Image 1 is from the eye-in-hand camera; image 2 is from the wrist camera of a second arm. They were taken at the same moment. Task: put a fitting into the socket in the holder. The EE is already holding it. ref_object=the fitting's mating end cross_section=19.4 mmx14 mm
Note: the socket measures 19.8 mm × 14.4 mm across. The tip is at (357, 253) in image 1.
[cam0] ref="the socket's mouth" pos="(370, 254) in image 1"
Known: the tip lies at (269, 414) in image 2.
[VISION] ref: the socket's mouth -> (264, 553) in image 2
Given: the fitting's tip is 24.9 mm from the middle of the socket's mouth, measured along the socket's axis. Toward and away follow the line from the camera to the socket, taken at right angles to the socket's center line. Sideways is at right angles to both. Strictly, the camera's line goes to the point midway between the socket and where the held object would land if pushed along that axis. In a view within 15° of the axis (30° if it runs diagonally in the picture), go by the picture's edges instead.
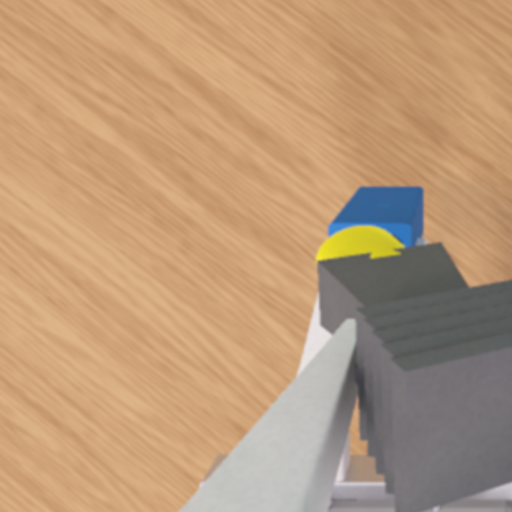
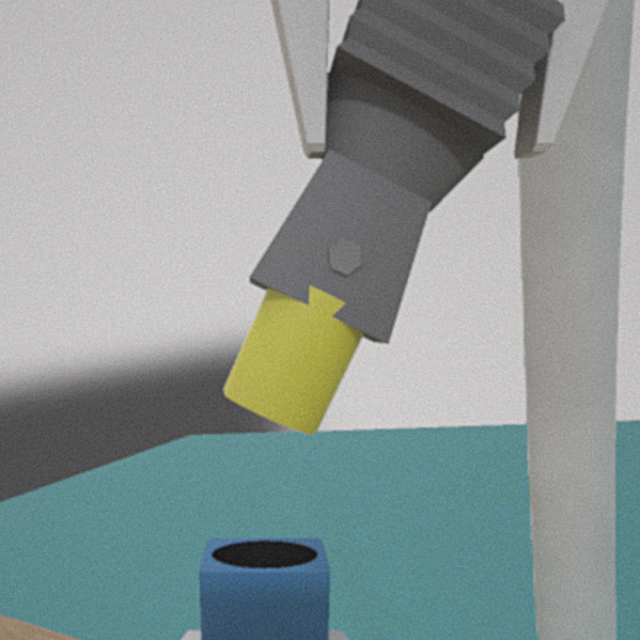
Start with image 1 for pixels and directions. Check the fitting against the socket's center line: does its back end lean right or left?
Right
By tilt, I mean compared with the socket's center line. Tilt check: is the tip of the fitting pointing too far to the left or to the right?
left
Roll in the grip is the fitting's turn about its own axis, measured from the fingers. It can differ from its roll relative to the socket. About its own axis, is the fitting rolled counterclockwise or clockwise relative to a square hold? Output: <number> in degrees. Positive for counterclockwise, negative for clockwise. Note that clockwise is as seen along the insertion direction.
1
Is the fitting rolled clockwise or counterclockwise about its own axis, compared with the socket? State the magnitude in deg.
Counterclockwise, 1°
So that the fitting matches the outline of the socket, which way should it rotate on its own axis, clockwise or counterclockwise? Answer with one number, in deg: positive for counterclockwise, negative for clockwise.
-1
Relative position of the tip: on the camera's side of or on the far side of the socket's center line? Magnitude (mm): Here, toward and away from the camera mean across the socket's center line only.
Camera's side, 8 mm
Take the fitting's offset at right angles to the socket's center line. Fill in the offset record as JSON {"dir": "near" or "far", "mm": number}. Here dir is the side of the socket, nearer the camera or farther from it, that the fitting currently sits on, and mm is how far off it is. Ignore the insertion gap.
{"dir": "near", "mm": 8}
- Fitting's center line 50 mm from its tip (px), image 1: (435, 341)
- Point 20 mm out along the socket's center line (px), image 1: (357, 279)
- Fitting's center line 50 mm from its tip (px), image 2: (391, 148)
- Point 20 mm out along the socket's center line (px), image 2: (264, 447)
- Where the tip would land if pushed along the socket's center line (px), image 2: (268, 538)
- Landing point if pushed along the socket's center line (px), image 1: (372, 225)
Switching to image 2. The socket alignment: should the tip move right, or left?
Left
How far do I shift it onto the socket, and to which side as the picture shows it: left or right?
1 mm to the left
